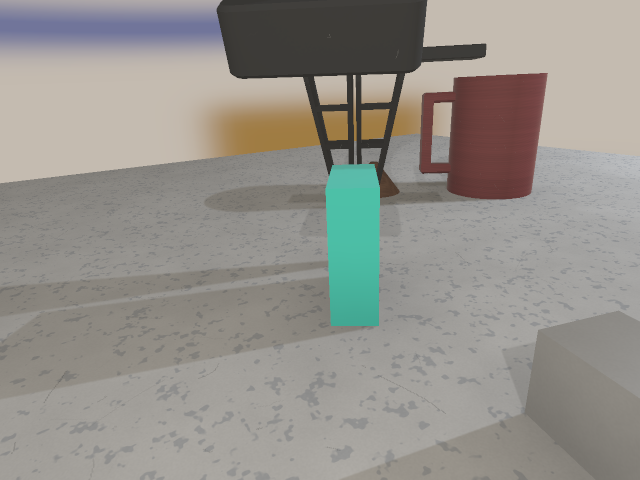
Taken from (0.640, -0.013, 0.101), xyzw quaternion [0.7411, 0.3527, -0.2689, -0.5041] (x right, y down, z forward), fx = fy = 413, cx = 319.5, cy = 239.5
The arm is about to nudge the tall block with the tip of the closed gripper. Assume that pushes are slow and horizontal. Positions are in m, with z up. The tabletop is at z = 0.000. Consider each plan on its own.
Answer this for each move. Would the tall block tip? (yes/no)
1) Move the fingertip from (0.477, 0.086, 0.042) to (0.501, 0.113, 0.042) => yes
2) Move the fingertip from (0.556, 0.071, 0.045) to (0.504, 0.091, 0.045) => no
